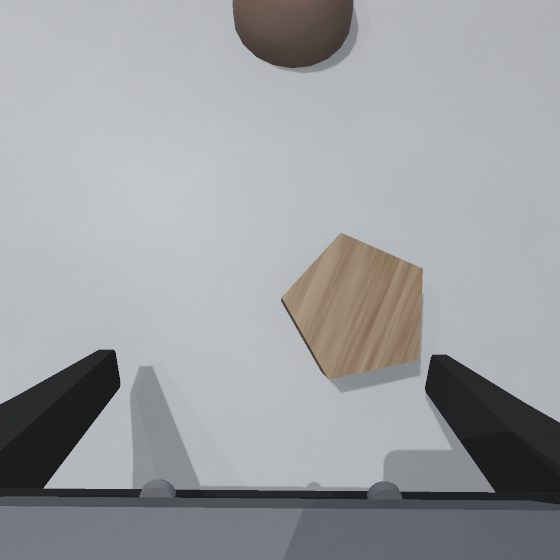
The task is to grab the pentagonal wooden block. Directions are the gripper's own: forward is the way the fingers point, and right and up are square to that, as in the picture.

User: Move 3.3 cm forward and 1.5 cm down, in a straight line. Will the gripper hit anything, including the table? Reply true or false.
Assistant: true
